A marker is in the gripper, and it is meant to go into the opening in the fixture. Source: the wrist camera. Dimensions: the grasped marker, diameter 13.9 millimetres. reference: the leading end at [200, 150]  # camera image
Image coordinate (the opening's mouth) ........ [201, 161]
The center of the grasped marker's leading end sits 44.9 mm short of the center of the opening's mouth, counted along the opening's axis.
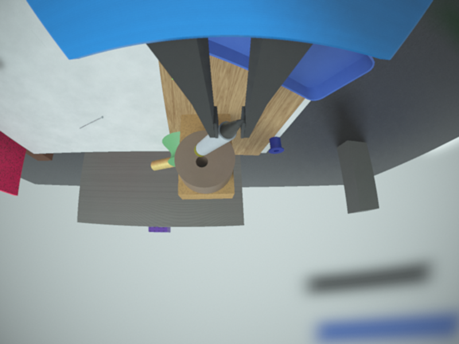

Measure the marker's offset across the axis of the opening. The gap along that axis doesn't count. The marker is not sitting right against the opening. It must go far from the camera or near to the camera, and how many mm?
Far from the camera, by 3.4 mm.
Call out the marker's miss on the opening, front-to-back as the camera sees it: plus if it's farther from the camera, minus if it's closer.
-3.4 mm
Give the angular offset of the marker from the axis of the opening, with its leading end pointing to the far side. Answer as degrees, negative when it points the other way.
14.6
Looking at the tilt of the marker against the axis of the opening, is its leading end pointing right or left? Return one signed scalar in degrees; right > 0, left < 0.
-15.6
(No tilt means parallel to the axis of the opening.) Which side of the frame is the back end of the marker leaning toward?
Right
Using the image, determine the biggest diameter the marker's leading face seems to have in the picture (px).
11 px
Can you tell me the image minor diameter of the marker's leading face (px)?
11 px
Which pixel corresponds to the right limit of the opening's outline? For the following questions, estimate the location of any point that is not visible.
[207, 160]
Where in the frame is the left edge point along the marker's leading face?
[194, 150]
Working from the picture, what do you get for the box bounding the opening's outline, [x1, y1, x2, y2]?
[195, 155, 208, 167]
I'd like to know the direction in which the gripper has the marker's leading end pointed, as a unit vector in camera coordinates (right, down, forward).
[-0.37, 0.08, 0.92]
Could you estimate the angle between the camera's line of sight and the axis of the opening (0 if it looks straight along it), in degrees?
19.7 degrees
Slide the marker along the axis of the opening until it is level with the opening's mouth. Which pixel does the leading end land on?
[202, 164]
